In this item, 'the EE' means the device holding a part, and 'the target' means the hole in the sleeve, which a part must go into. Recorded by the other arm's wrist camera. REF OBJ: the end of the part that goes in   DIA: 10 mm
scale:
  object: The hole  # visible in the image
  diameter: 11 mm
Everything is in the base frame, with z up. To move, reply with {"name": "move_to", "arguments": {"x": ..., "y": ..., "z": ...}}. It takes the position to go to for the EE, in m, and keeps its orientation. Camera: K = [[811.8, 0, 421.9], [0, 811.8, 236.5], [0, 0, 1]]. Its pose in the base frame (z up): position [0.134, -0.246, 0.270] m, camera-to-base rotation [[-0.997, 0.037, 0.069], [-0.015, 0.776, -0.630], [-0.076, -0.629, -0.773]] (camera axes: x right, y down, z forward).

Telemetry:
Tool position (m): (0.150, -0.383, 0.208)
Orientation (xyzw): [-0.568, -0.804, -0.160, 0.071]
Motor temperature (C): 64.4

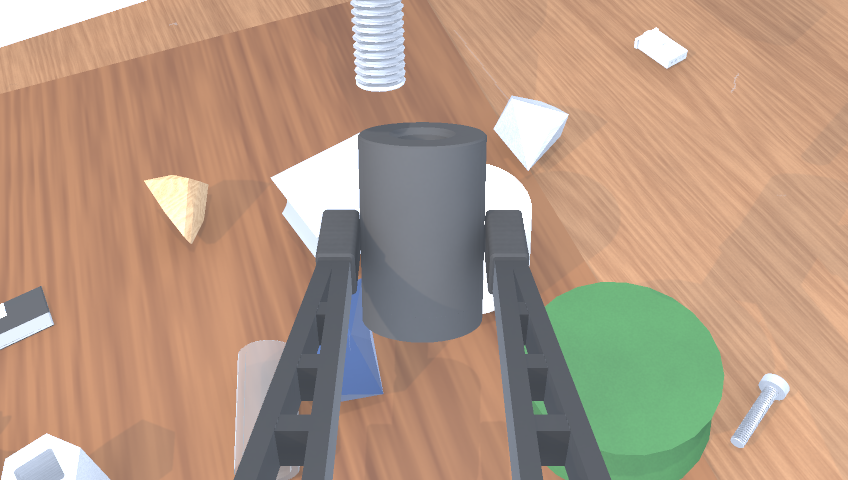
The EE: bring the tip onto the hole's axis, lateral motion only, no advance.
{"name": "move_to", "arguments": {"x": 0.142, "y": -0.386, "z": 0.206}}
